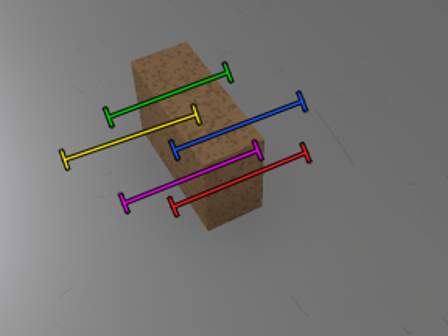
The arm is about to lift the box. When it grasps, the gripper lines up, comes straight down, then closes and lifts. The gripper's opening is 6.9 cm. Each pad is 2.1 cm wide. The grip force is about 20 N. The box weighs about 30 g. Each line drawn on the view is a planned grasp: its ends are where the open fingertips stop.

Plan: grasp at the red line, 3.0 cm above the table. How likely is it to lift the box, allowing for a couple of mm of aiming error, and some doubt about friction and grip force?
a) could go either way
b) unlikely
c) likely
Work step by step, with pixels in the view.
Open fingertips: (173, 206) and (305, 152)
Way in: clear.
The fingers overlap it by 2.0 cm from their tips.
Width at the pads: 3.0 cm
Once gripped, the pads press on it head-on.
Weight: about 30 g
Center of mass: (196, 134), 3.6 cm horizontally from the middle of where it's gripped
The pads can hold that.
Answer: c
